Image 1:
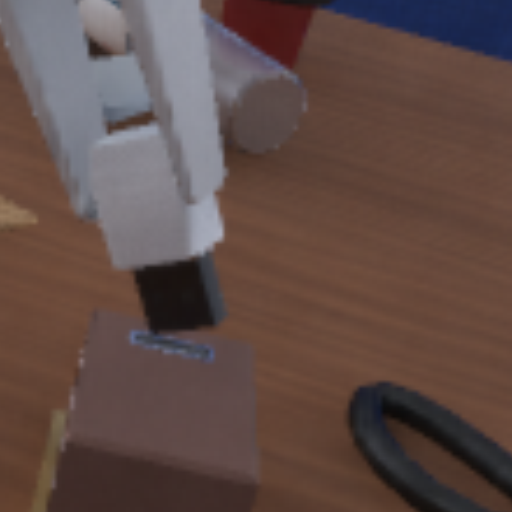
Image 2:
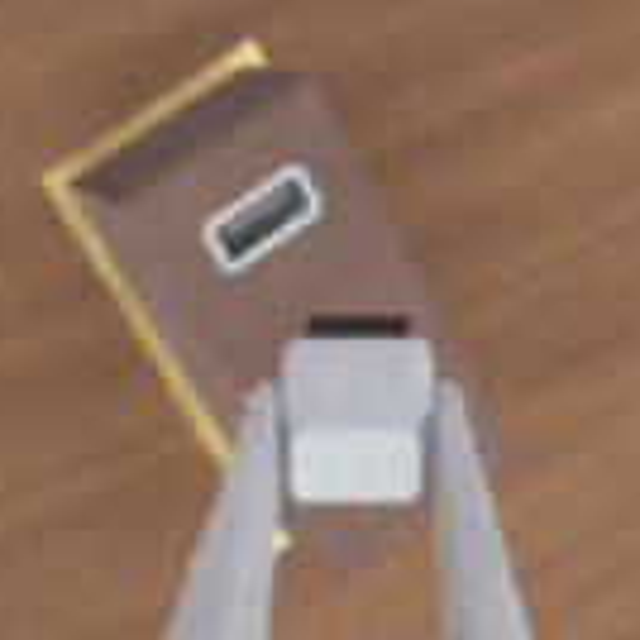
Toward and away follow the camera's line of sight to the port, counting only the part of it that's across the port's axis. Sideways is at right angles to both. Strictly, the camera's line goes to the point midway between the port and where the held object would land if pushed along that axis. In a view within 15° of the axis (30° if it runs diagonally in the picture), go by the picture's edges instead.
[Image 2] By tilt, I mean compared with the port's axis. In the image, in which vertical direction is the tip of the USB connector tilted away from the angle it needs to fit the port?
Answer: Up

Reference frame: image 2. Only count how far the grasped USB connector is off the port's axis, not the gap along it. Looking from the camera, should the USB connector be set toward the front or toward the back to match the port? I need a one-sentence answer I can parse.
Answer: It should be set toward the front.

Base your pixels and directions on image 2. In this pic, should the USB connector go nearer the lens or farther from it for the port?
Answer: Nearer

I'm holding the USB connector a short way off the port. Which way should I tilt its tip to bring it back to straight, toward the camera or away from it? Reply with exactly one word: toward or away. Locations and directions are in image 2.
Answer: toward

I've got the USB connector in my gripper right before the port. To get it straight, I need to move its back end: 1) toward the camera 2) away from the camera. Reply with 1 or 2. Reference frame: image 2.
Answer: 2

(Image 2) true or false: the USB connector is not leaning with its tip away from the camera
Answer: false

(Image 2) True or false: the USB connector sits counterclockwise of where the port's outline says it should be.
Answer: False.

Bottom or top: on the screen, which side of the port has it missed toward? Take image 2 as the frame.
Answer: bottom
